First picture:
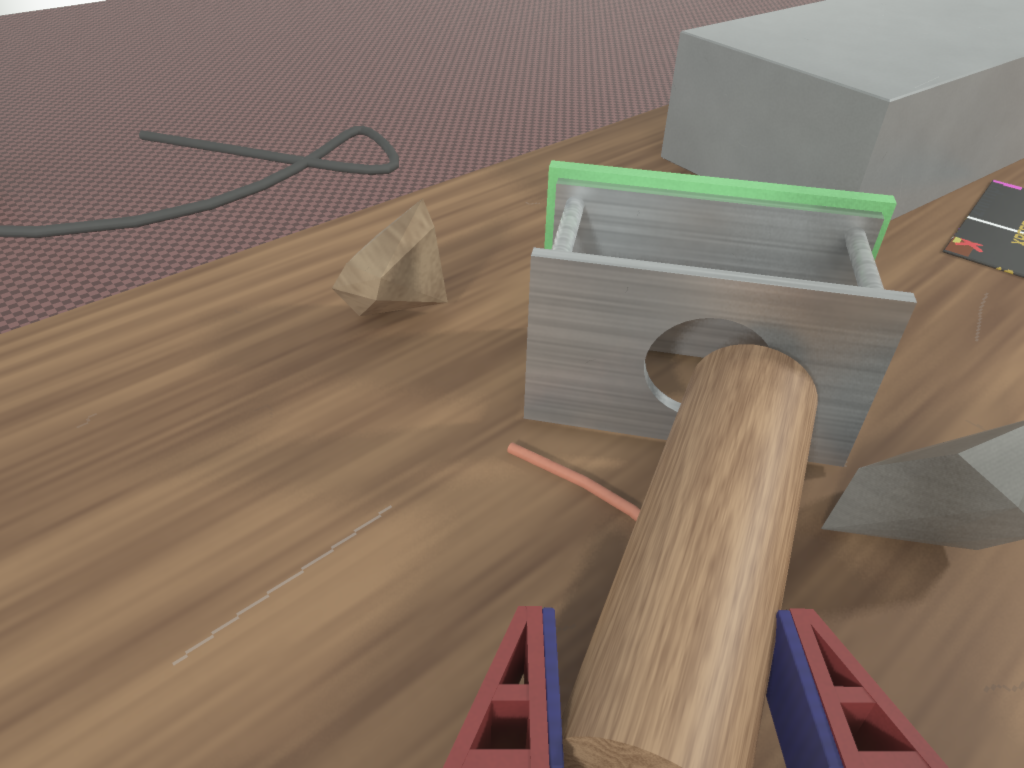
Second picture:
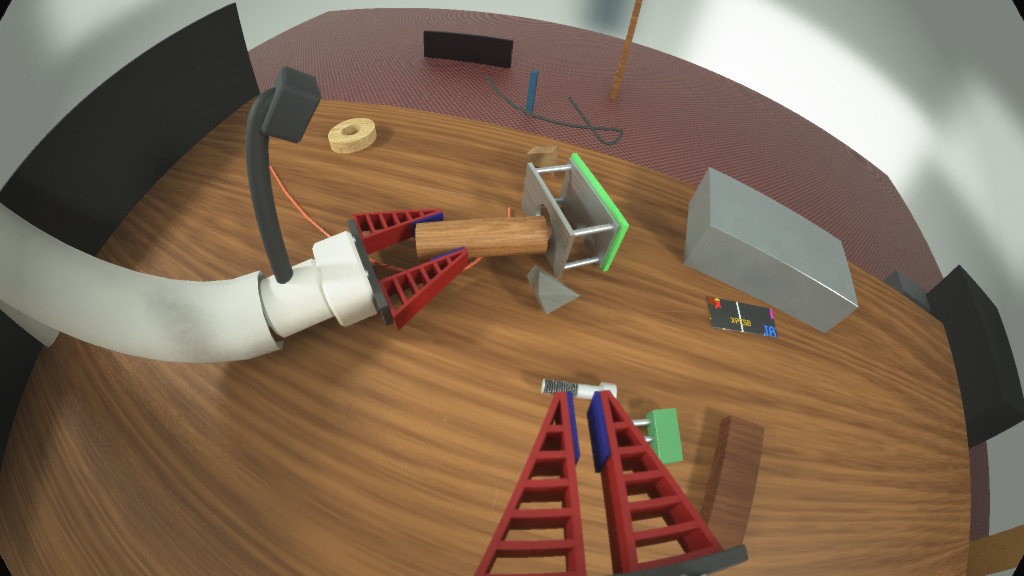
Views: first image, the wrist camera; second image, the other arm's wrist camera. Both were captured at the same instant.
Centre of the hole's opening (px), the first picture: (707, 370)
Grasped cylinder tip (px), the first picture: (751, 395)
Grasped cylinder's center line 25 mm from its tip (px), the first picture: (731, 466)
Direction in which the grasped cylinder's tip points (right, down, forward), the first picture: [0.39, -0.61, 0.69]
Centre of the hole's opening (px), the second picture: (543, 221)
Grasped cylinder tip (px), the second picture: (543, 234)
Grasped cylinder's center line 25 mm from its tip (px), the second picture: (511, 235)
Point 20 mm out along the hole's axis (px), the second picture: (519, 226)
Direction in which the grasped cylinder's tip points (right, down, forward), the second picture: [0.99, -0.07, 0.12]
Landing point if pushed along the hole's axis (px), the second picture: (548, 233)
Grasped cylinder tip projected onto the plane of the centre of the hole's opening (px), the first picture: (750, 384)
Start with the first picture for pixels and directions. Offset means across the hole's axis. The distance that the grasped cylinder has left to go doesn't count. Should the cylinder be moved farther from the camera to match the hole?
No
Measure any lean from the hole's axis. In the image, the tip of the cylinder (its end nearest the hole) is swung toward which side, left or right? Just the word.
right
